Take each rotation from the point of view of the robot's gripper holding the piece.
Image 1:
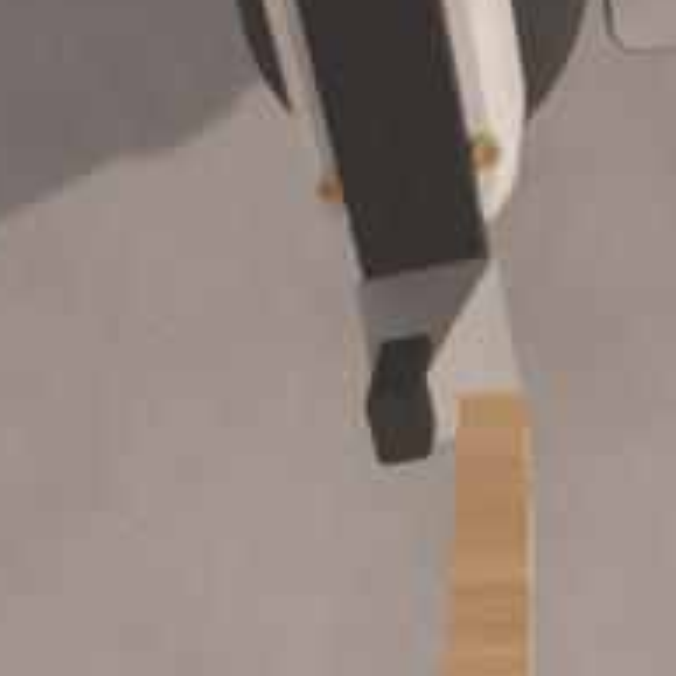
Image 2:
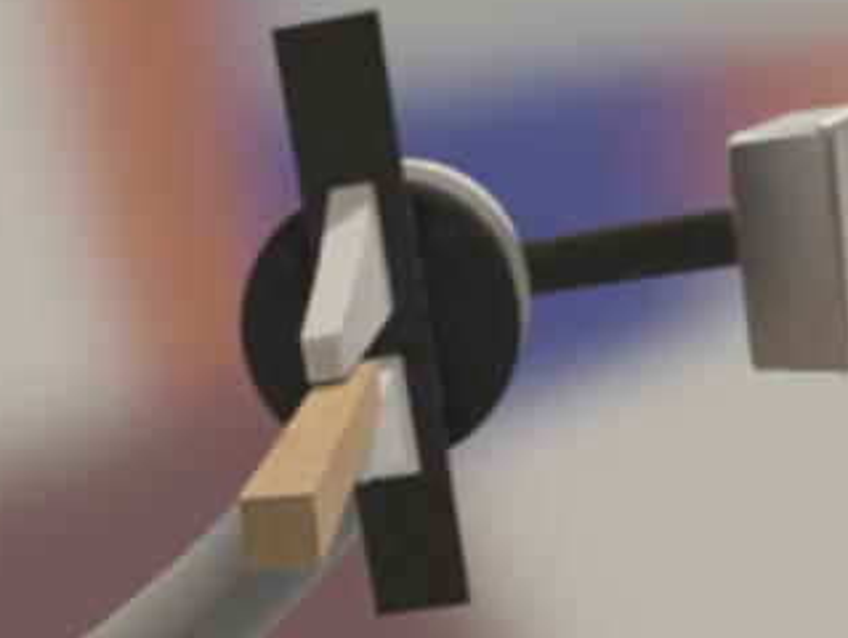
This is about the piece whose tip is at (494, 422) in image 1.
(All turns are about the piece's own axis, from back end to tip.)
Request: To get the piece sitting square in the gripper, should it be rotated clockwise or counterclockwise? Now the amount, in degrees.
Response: clockwise, 4°
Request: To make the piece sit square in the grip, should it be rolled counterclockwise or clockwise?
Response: clockwise
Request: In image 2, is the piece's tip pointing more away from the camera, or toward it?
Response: toward
